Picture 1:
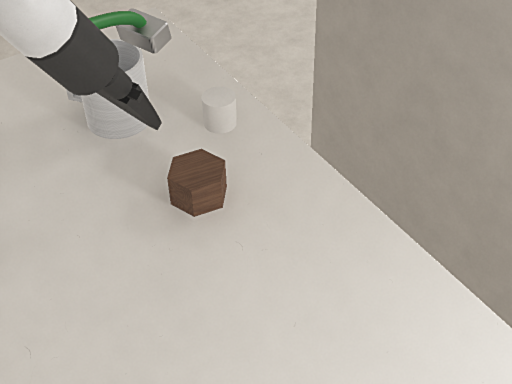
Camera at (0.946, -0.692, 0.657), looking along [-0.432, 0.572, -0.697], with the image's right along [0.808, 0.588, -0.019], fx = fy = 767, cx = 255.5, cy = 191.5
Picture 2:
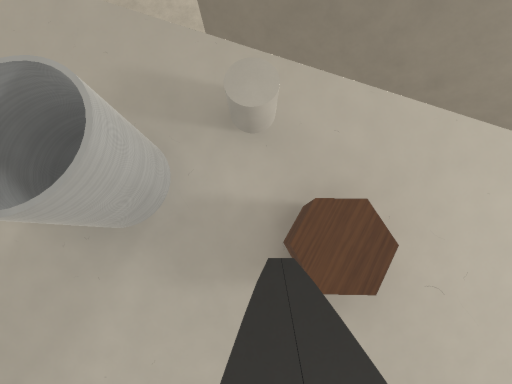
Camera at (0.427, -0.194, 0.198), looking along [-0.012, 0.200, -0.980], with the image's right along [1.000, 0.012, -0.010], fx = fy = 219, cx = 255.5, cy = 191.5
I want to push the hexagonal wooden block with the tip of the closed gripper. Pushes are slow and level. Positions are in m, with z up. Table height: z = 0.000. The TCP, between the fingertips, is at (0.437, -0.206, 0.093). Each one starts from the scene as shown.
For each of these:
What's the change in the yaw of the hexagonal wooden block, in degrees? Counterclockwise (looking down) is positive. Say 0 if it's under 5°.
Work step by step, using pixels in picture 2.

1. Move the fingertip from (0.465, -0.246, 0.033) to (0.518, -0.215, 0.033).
Center of mass: (333, 243)
Path: (312, 314) to (385, 269)
Looking along the push, its line passes 0.031 m right of the center of mass.
Pushing on the right turns it counterclockwise.
Answer: 23

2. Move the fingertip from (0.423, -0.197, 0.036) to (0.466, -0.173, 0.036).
Center of mass: (333, 243)
Path: (253, 241) to (311, 208)
Looking along the push, its line passes 0.032 m left of the center of mass.
Pushing on the left turns it clockwise.
Answer: -25

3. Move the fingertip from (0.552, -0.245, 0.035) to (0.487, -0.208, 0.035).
Center of mass: (333, 243)
Path: (444, 316) to (343, 257)
Looking along the push, its line passes 0.007 m left of the center of mass.
Pushing on the left turns it clockwise.
Answer: -15

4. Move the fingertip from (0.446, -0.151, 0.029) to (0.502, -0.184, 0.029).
Center of mass: (333, 243)
Path: (282, 181) to (357, 224)
Looking along the push, its line passes 0.021 m left of the center of mass.
Pushing on the left turns it clockwise.
Answer: -48
